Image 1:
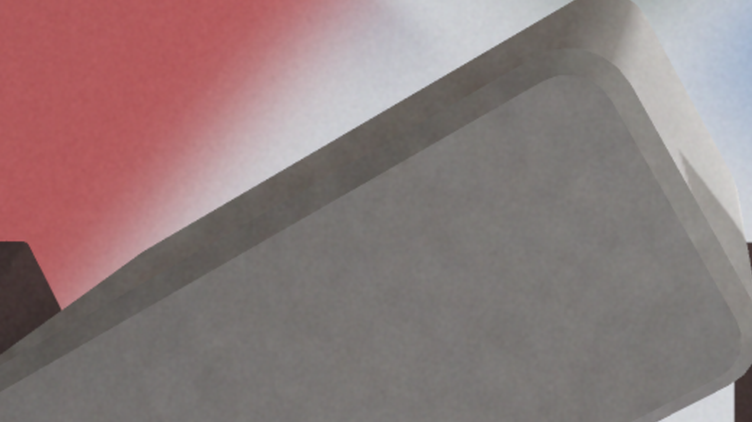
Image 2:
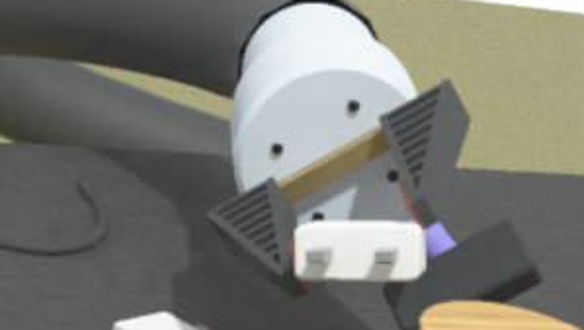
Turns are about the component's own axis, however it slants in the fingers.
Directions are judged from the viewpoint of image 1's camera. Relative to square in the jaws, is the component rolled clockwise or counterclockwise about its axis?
Counterclockwise
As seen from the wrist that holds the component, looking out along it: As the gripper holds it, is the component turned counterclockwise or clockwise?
Counterclockwise
